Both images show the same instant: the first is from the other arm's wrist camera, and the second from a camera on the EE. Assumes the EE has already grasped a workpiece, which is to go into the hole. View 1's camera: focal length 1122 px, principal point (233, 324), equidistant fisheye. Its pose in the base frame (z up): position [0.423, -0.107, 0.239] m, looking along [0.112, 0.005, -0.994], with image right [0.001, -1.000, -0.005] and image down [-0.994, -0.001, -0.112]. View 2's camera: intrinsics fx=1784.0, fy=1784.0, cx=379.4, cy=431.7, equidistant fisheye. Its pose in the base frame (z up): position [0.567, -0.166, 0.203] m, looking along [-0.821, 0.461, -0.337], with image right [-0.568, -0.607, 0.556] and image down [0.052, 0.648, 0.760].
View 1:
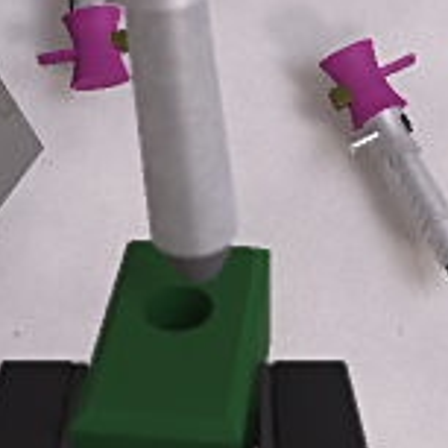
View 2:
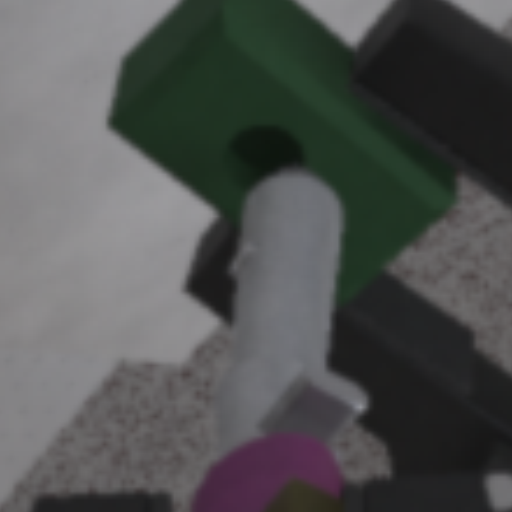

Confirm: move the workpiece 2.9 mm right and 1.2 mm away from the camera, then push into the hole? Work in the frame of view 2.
No. That move goes the wrong way. Tilt the workpiece's back end 2° right and 3° toward the camera, pivoting on its leading end. Move the workpiece 2.9 mm left and 1.2 mm away from the camera. Then slide it straight in.
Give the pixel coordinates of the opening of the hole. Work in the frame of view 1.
(177, 307)
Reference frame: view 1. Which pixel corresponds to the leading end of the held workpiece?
(200, 270)
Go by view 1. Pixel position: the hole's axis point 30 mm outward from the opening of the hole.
(162, 50)
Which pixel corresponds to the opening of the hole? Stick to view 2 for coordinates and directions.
(264, 160)
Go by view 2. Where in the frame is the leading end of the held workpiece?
(295, 184)
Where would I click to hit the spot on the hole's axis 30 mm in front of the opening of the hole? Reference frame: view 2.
(253, 344)
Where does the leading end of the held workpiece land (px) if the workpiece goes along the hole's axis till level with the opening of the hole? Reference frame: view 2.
(297, 150)
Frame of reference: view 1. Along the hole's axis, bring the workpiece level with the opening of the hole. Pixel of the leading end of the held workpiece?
(202, 318)
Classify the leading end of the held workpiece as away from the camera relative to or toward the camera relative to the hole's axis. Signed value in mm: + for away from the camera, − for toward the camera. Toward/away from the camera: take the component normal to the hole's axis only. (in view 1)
-2.0
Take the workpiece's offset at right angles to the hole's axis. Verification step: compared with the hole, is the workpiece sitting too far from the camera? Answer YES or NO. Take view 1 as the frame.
NO
